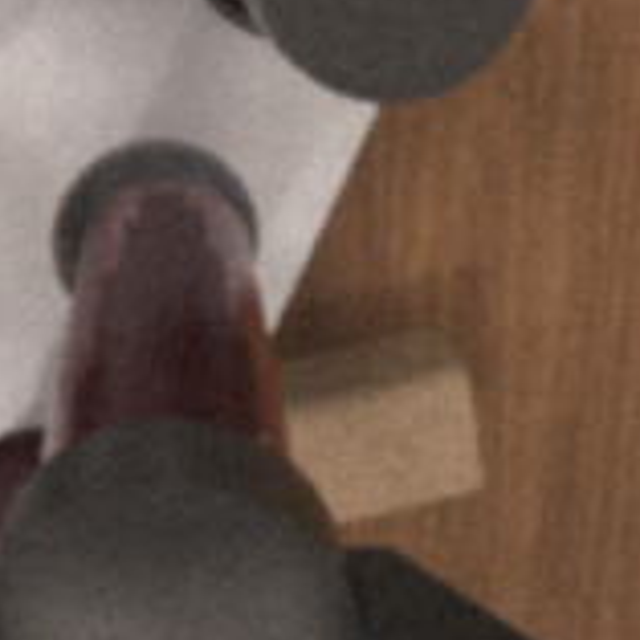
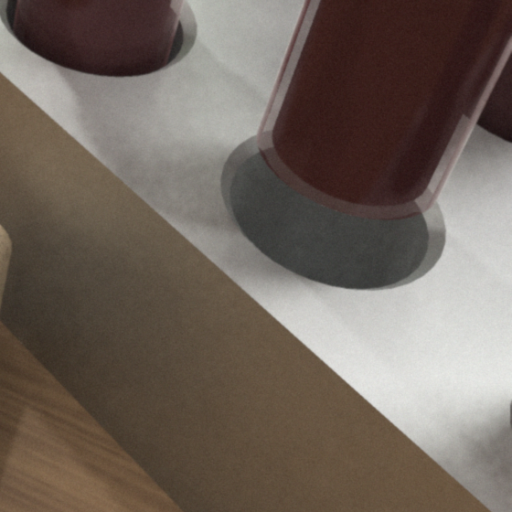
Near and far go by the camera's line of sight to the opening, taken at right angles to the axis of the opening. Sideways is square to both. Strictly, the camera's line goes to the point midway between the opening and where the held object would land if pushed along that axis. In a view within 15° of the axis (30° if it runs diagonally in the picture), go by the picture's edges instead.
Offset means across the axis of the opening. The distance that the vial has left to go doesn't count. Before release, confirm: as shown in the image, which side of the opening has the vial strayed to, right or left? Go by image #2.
Left
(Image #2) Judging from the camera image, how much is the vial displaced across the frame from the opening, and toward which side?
0.7 mm toward the left
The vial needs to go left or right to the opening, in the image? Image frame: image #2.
Right
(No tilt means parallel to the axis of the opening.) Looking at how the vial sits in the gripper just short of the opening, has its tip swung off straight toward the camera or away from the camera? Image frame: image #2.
Its tip has swung 6° toward the camera.
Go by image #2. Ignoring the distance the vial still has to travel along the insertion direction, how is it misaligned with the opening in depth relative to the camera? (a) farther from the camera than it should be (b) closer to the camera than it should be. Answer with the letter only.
b
